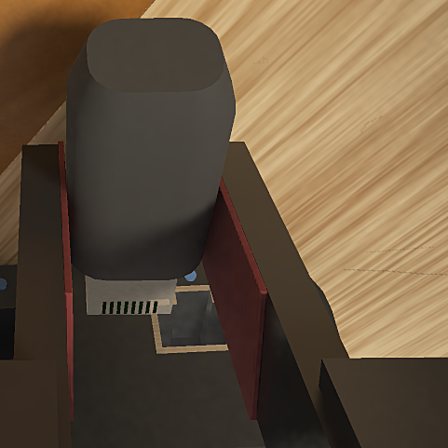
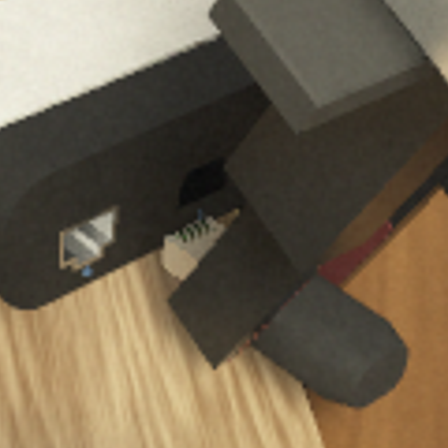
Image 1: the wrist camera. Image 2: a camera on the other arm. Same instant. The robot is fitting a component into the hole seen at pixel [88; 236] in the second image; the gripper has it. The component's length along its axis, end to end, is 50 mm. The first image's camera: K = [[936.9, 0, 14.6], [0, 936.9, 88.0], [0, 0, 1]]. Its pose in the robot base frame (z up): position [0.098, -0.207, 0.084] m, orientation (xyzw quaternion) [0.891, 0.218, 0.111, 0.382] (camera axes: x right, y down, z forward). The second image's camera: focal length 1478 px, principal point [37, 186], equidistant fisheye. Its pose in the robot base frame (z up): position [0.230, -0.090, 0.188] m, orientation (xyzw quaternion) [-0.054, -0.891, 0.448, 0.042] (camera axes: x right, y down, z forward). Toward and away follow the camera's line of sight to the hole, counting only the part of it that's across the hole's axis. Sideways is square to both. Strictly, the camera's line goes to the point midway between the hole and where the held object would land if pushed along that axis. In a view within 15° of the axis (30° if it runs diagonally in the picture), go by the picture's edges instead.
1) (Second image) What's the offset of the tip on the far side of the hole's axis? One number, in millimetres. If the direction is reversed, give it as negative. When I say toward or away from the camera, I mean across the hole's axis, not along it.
6.2
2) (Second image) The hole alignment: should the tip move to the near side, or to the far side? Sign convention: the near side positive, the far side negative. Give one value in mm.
6.2
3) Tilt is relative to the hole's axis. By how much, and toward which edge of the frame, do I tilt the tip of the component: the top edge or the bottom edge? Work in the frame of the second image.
1.6° toward the top edge
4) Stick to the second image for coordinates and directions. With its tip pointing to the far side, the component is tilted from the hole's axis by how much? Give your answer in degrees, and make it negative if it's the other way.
1.9
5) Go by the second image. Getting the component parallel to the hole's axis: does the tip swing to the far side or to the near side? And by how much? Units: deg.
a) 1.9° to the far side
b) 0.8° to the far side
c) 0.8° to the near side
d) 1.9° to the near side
d
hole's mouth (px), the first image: [198, 324]
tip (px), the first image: [127, 293]
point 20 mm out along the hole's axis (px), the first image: [213, 252]
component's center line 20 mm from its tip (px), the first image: [135, 216]
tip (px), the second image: [184, 240]
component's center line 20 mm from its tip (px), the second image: [259, 292]
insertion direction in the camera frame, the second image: [-0.62, -0.48, 0.62]
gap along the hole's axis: 14.0 mm
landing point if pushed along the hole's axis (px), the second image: [136, 204]
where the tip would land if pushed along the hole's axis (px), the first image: [122, 341]
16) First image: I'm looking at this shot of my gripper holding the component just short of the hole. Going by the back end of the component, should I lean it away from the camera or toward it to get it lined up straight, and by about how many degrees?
Away from the camera, 2.3°
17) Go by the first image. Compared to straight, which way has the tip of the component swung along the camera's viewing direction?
Away from the camera
